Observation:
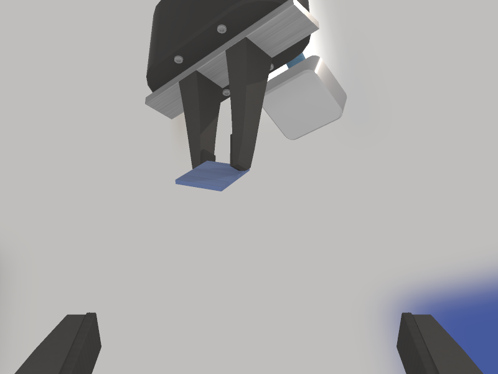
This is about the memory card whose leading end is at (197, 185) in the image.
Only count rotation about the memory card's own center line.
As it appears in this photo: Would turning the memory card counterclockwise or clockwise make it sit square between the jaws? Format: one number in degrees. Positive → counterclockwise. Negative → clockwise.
31.1
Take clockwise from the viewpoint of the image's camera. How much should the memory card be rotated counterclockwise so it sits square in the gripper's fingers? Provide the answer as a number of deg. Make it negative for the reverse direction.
31.1
